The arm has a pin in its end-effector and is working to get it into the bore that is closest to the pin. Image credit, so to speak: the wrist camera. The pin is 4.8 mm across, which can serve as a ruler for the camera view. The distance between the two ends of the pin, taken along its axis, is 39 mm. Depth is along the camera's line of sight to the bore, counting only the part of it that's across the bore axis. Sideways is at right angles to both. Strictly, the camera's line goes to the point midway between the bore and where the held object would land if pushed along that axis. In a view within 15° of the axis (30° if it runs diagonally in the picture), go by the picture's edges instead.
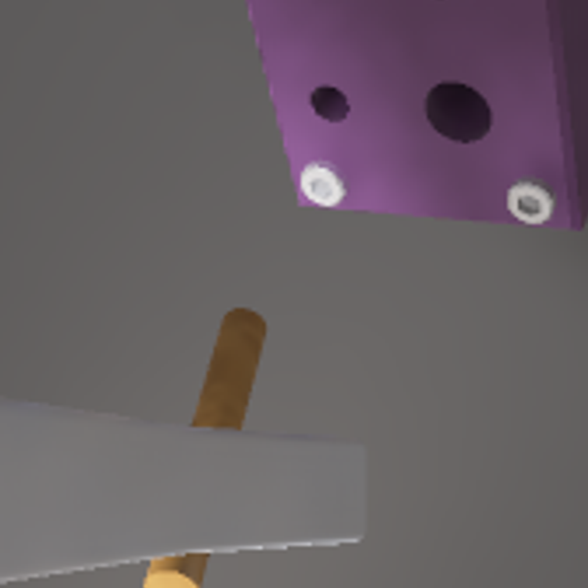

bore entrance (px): (330, 104)
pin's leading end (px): (244, 326)
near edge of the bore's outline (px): (338, 90)
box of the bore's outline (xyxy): [311, 86, 349, 121]
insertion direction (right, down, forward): [0.30, -0.72, 0.63]
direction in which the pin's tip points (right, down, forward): [0.05, -0.68, 0.73]
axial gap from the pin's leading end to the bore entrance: 39.8 mm
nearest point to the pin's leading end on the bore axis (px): (194, 312)
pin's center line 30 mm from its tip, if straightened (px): (117, 533)

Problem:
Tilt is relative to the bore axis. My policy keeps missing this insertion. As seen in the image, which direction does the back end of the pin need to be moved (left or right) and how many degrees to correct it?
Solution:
Left, 10 degrees

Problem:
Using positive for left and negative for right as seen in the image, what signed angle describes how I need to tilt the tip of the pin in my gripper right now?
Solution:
-10°

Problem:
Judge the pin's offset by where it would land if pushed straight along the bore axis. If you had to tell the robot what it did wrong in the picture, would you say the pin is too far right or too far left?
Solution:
I'd say it's too far right.

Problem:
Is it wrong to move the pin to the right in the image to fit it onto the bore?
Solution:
Yes

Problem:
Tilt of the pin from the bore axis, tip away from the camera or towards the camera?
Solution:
away
